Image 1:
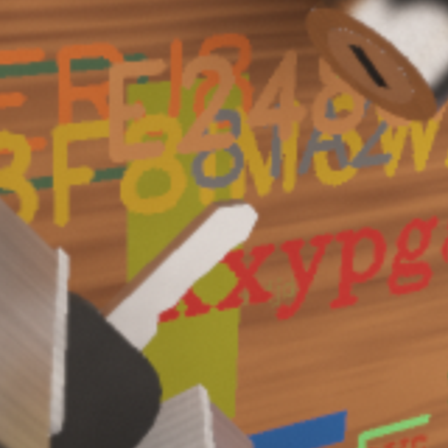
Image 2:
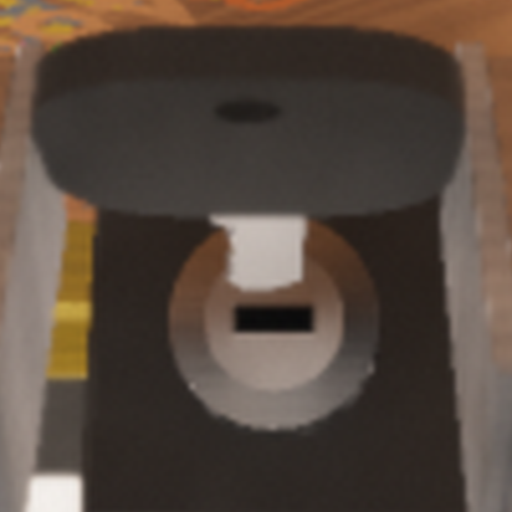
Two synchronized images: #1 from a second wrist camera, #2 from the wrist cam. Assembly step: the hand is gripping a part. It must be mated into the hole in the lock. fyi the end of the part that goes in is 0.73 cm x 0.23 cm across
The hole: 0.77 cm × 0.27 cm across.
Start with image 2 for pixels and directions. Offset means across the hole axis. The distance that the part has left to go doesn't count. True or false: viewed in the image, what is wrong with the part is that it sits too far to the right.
False
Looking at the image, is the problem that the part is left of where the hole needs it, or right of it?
It's left of it.
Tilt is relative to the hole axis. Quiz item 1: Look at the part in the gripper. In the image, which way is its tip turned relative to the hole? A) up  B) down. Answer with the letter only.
B
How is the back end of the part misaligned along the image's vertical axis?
Tilted up
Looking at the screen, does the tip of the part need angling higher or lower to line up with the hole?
Higher
